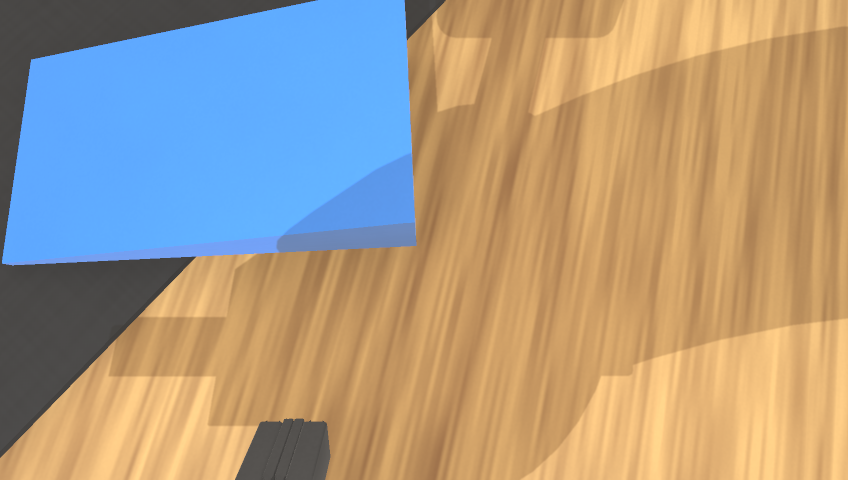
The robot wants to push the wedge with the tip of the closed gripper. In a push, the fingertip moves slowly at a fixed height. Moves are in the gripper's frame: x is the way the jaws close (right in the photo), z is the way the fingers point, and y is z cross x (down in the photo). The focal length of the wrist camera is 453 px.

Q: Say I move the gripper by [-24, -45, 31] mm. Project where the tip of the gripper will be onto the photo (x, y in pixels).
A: [210, 196]

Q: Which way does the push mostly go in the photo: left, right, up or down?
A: up

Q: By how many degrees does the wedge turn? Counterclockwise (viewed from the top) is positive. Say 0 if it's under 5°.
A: -12
